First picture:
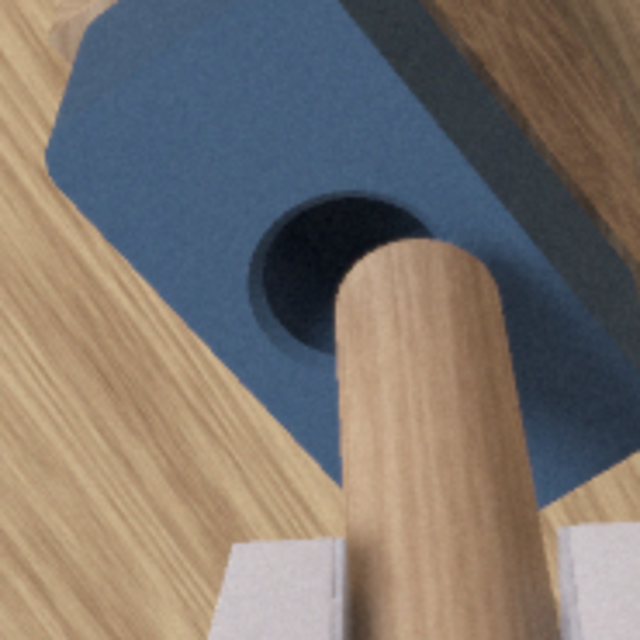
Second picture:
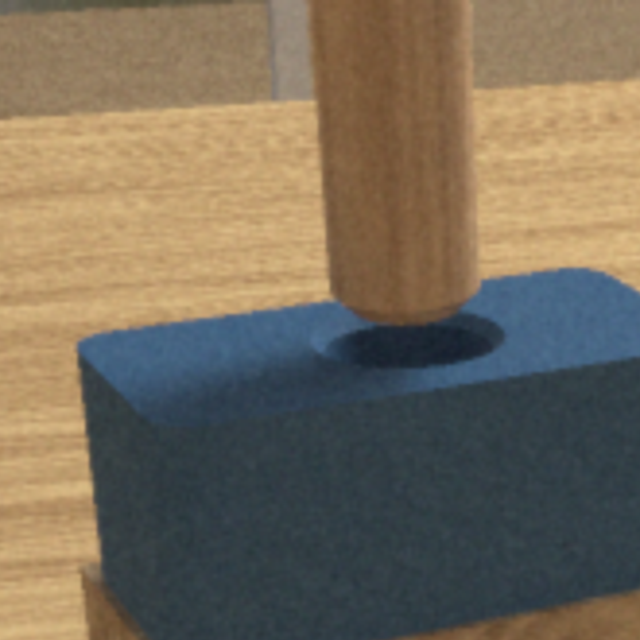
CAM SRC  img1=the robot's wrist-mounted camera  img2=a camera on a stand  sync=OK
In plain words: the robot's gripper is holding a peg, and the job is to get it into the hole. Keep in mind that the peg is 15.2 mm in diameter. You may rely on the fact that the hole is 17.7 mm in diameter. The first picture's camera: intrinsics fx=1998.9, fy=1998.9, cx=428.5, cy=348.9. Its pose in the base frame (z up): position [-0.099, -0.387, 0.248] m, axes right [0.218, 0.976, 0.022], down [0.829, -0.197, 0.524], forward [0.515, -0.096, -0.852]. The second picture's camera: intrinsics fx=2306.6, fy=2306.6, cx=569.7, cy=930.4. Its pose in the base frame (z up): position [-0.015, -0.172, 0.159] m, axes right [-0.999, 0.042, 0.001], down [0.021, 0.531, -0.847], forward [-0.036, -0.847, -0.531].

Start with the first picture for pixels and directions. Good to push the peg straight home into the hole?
No. Tilt the peg's back end 2 degrees left, pivoting on its tip. Move the peg 6 mm left and 1 mm to the far side. Then slide it straight in.
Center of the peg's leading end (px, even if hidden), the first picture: [416, 300]
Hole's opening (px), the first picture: [355, 286]
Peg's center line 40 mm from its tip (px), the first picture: [446, 568]
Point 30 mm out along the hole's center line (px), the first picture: [352, 467]
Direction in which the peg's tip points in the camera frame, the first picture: [-0.06, -0.53, 0.85]
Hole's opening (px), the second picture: [408, 336]
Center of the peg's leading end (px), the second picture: [406, 305]
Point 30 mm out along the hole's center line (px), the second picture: [397, 35]
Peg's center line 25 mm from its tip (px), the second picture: [392, 49]
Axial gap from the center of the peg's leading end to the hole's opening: 5 mm
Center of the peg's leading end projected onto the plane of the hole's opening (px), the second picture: [407, 354]
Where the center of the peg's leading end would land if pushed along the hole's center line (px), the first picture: [415, 273]

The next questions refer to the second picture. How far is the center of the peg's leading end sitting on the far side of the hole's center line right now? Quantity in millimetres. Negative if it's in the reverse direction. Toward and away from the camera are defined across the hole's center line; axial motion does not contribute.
-6

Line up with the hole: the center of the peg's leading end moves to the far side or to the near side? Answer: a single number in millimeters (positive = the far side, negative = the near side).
6
